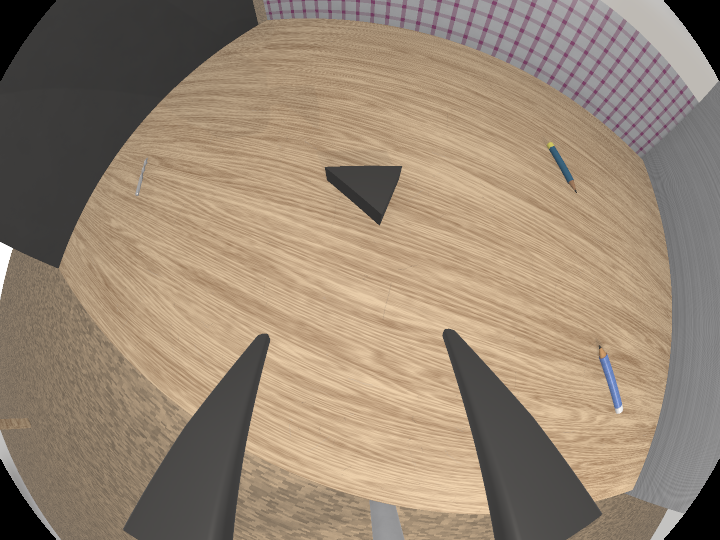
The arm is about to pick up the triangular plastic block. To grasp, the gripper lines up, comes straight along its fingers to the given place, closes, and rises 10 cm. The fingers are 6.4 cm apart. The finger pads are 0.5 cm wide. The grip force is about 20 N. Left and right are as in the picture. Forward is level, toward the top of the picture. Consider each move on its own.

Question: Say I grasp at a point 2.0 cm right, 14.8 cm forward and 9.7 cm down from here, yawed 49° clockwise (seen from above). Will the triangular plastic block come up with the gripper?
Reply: No

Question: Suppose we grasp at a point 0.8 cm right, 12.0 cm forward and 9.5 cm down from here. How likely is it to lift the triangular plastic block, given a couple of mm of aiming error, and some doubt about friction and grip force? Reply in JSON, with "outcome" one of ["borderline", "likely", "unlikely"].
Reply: {"outcome": "unlikely"}

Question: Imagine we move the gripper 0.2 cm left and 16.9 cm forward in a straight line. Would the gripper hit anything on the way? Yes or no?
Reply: No
